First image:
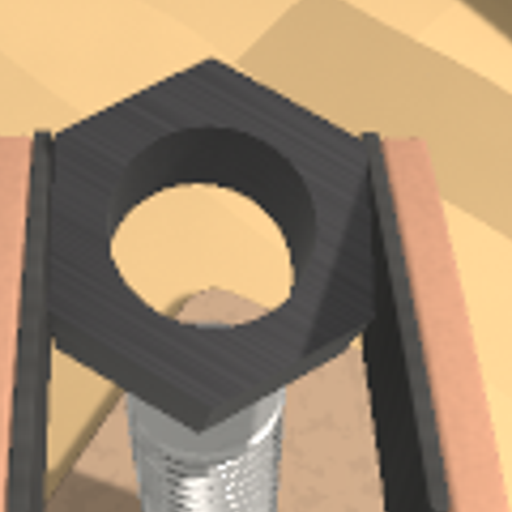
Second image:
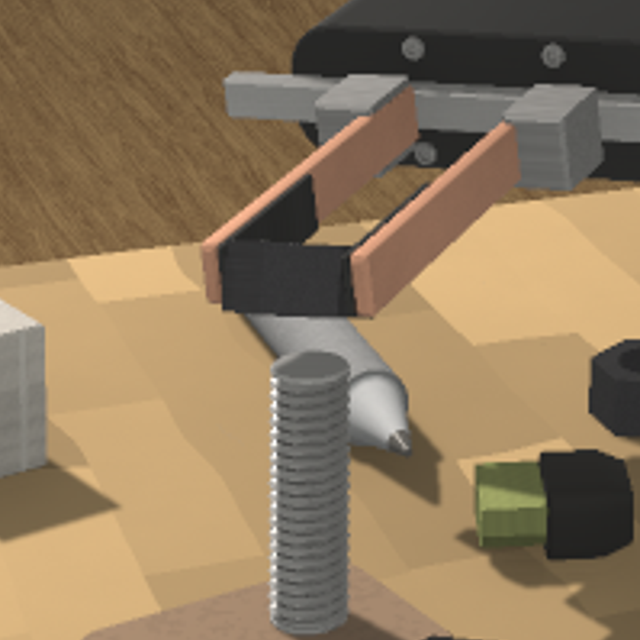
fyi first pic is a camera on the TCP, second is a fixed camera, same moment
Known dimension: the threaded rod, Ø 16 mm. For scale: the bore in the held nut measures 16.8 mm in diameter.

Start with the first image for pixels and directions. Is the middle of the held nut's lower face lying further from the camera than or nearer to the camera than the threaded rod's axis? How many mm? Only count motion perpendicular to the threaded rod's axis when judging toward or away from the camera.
further, 5 mm

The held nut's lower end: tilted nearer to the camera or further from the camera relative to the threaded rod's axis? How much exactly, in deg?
further, 19°

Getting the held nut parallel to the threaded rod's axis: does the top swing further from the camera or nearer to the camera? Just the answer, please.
further

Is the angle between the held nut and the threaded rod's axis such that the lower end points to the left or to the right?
left

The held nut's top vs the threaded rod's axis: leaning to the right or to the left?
right
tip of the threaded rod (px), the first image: [205, 386]
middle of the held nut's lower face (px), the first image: [199, 271]
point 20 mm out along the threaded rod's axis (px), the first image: [199, 265]
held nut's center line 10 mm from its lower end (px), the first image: [208, 237]
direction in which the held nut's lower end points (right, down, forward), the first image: [-0.02, 0.29, 0.96]
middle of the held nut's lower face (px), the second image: [297, 315]
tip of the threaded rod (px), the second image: [310, 364]
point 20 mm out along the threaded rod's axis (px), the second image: [310, 266]
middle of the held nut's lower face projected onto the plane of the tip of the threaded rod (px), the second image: [297, 373]
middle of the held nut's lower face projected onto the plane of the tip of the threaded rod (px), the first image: [202, 340]

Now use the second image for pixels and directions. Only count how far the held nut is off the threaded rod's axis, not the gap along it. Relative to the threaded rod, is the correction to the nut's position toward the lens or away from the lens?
Away from the lens

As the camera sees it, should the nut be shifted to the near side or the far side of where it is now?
the far side
